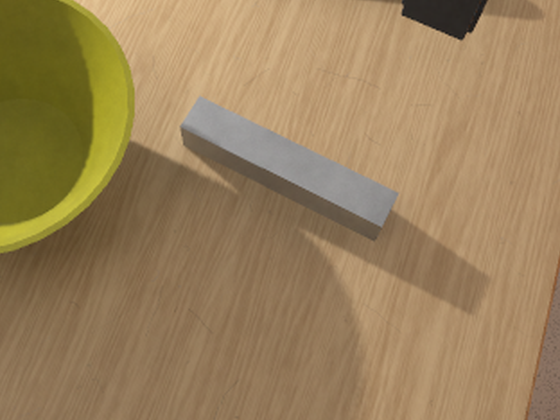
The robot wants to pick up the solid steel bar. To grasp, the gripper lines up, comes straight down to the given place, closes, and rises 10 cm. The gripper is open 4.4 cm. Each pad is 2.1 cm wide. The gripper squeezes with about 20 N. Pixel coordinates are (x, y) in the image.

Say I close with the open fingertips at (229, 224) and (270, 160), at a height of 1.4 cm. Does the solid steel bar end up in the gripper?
No
